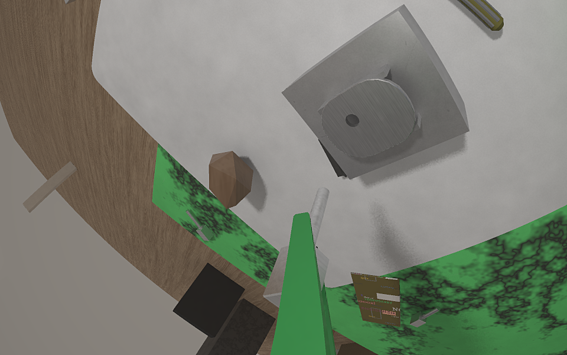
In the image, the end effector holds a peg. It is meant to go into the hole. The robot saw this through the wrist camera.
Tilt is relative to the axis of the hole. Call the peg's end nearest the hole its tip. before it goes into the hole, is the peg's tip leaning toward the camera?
no

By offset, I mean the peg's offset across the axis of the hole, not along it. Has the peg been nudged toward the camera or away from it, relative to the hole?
Away from it

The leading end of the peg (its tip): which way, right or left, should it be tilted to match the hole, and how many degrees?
Right, 7.9°

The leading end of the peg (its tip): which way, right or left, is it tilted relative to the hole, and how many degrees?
Left, 7.9°
